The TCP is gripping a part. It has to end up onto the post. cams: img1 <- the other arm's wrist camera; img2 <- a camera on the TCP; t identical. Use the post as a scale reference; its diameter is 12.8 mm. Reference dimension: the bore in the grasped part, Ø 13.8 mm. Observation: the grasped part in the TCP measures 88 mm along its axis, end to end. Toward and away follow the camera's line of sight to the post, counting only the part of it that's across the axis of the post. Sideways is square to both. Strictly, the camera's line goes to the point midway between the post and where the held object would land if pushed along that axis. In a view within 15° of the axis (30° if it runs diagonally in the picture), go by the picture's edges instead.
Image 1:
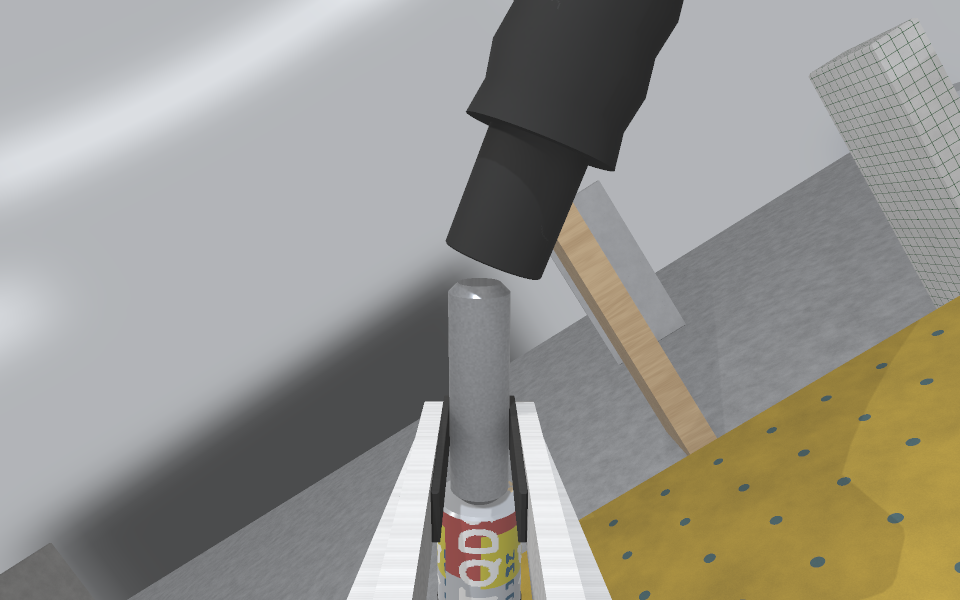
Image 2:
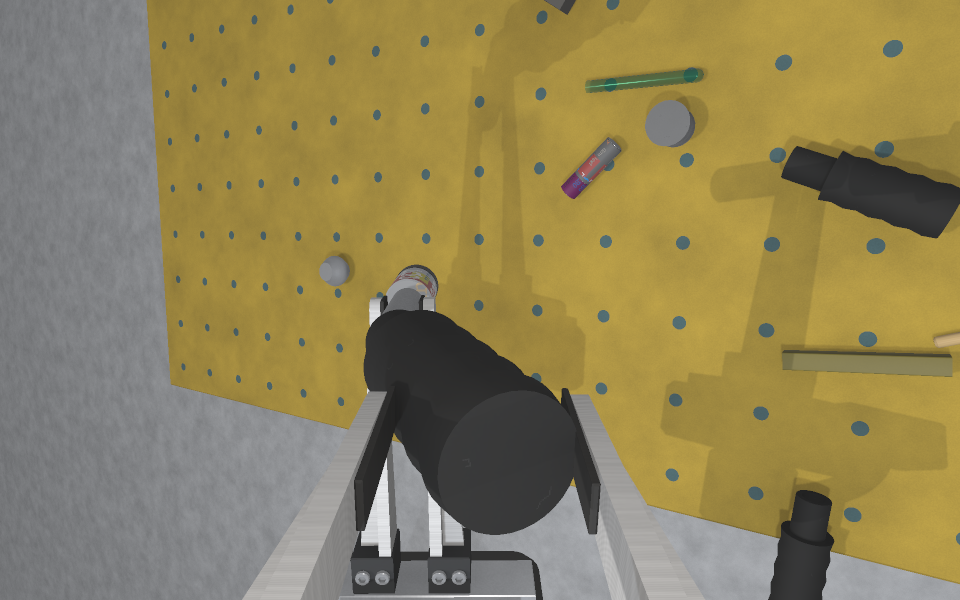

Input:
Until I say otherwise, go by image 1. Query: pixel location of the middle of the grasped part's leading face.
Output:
(492, 260)
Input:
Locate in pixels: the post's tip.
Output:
(479, 282)
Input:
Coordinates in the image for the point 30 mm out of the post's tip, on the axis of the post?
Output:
(479, 127)
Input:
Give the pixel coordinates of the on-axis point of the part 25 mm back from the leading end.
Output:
(540, 140)
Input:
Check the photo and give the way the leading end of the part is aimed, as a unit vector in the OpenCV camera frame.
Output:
[-0.36, 0.91, 0.20]
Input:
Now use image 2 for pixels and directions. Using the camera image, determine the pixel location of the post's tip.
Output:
(391, 336)
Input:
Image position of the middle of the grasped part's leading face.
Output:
(397, 341)
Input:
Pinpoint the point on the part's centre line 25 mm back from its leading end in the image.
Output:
(418, 363)
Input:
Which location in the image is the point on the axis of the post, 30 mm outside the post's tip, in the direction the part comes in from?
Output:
(375, 368)
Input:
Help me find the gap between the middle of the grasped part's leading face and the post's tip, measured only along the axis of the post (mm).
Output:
4.4 mm
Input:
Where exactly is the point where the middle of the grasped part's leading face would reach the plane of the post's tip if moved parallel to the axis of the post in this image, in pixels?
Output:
(399, 336)
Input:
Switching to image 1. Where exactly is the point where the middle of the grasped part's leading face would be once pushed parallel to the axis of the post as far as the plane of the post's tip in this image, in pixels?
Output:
(492, 282)
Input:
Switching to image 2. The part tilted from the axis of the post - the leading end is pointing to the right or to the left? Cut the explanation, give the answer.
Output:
left
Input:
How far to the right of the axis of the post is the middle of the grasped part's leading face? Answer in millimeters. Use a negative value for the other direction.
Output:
2.5
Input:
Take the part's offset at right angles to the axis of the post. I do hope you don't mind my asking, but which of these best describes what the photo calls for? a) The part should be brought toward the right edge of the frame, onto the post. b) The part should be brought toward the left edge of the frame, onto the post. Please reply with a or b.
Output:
b
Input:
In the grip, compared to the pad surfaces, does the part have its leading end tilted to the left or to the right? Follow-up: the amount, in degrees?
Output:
left, 21°
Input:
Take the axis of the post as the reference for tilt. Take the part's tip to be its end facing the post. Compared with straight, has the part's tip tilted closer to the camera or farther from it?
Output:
Farther from the camera.
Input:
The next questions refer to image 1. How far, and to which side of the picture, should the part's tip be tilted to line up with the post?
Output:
21° to the right
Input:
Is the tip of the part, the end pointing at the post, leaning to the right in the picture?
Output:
No
